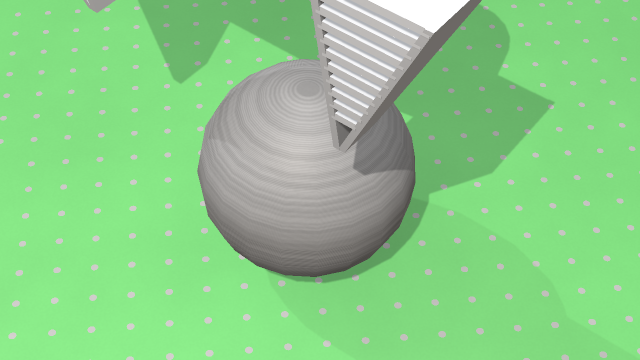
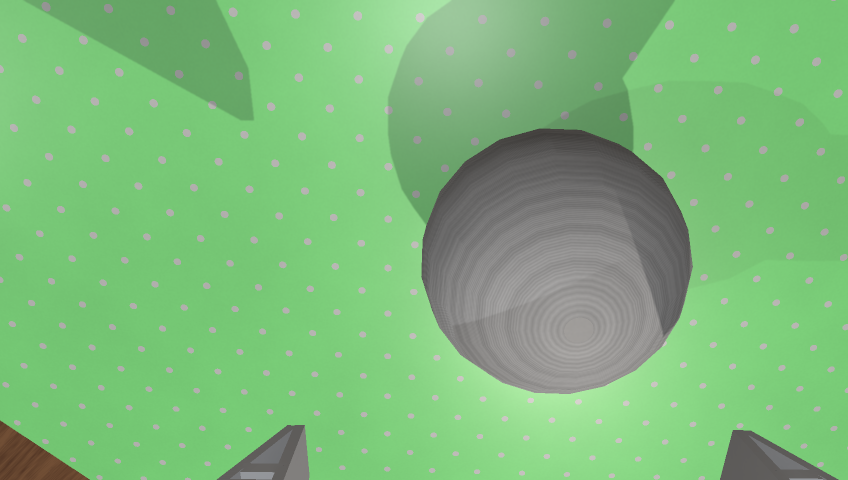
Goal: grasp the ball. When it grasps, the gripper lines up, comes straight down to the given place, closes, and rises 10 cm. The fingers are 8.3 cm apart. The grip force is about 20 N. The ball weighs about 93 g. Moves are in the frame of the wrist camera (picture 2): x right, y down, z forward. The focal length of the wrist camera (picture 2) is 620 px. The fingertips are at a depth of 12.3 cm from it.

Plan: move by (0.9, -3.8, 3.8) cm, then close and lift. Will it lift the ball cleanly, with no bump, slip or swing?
Yes.
